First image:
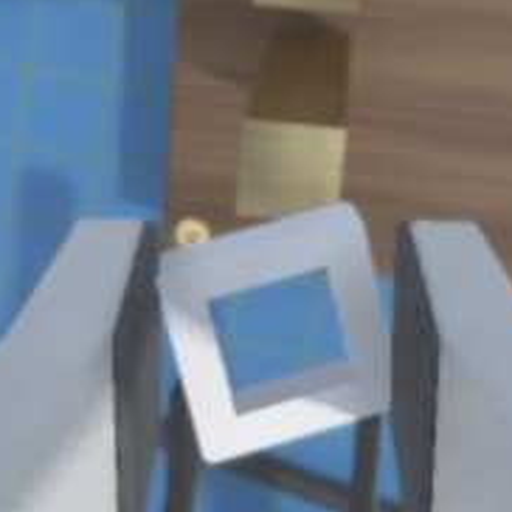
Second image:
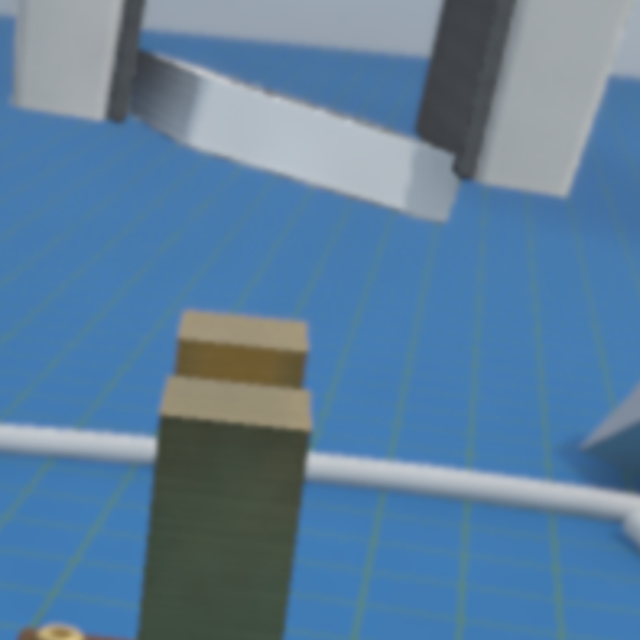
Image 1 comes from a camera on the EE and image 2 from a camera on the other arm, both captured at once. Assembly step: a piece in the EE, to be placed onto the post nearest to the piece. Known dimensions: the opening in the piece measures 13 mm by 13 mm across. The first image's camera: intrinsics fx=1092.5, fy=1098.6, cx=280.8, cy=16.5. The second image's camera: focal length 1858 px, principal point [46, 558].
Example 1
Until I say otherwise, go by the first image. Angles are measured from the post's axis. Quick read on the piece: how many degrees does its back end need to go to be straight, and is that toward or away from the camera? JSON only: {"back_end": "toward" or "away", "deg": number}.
{"back_end": "away", "deg": 6}
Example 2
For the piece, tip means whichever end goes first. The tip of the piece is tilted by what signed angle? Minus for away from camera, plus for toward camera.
-6°
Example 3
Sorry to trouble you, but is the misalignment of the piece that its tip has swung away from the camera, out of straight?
Yes
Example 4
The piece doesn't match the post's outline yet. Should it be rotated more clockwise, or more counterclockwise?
It should be rotated more clockwise.
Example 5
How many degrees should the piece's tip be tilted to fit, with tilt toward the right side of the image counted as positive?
12°
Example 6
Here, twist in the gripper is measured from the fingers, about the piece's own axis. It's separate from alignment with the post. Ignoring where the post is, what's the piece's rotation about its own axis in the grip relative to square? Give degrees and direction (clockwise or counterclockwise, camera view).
14° counterclockwise
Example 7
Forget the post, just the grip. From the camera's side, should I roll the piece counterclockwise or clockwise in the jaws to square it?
clockwise
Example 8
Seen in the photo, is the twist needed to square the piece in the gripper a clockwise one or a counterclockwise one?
It's a clockwise twist.
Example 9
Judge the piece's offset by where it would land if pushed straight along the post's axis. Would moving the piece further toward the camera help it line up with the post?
Yes
